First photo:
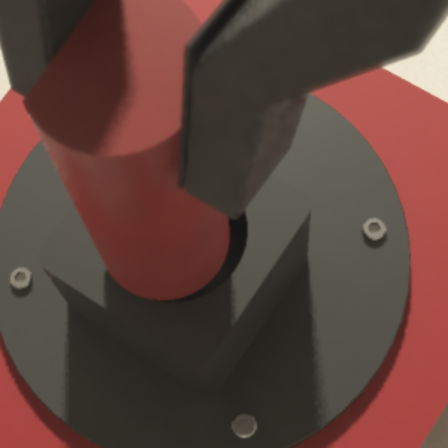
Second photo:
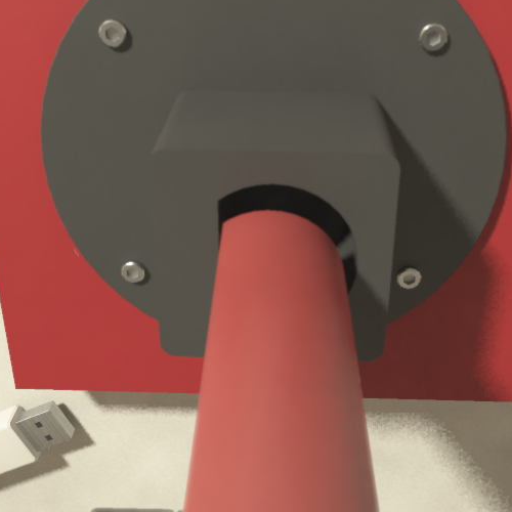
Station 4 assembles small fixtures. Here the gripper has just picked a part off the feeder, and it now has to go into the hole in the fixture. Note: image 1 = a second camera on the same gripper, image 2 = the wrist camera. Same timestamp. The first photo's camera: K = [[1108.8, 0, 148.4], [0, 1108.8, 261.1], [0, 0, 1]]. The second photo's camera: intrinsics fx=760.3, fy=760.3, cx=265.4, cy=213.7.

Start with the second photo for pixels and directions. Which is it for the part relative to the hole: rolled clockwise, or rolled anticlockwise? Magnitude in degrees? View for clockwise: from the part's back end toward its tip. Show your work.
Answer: Across its tip, its midline runs from (209, 277) to (327, 277)
Matched to the hole, that would run from (209, 277) to (327, 278)
So it's rolled about 1° anticlockwise
Answer: 1° anticlockwise
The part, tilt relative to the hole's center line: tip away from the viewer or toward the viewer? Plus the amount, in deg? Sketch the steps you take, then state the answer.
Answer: If it were straight, the part would be seen about 31° from end-on
It's seen about 32° from end-on
Its back end leans 32 - 31 = 1° away from the viewer, so its tip points toward the viewer
Answer: 1° toward
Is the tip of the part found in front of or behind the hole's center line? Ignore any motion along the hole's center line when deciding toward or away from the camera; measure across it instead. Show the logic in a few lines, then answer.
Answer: The second photo: tip at (268, 277), hole at (272, 262)
The first photo: tip at (163, 236), hole at (173, 231)
Let g be the gap along the axis, d the offset away from the second photo's camera, and s the offset to the right in the second photo
s ≈ -0.5 mm
In the second photo it looks 2.8 mm out along the axis: 0.5 g + 0.87 d = 2.8
In the first photo it looks -0.5 mm out along the axis: 0.34 g - 0.58 d - 0.74 s = -0.5
Solving: g = 1.5 mm, d = 2.4 mm
Answer: Behind
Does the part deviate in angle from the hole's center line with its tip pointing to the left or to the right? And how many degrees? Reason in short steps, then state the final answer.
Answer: Tip at (268, 277)
30 mm back along its center line: (265, 389)
If it were straight, that would be at (261, 387)
The difference has a component of 4.8 px to the right
At about 7.09 px/mm, that's 4.8 / 7.09 = 0.7 mm
Its back end leans asin(0.7 / 30) = 1° that way, so its tip points to the left
Answer: 1° left
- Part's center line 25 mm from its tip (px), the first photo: (151, 195)
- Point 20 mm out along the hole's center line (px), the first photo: (163, 196)
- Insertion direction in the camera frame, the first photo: [0.11, 0.30, 0.95]
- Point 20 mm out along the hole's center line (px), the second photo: (268, 327)
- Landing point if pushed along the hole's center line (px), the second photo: (268, 273)
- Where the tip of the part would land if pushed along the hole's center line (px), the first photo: (164, 238)
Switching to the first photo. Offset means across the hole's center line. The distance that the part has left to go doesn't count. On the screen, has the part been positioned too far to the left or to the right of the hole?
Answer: It has been positioned too far to the left.
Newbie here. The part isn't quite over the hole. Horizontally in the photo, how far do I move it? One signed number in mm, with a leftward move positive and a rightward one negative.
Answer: -2.2 mm
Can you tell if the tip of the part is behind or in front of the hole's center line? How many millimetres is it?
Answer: 1.0 mm in front
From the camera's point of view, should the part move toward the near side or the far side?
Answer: Toward the far side.
